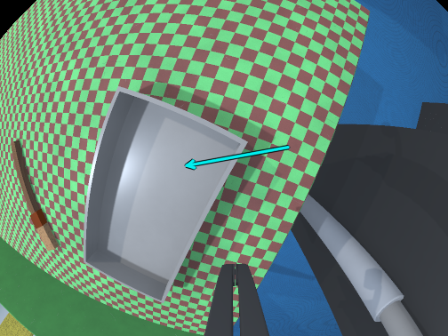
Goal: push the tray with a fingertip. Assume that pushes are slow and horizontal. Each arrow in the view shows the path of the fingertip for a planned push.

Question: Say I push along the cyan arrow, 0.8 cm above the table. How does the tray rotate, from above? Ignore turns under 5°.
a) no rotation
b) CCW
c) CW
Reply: b
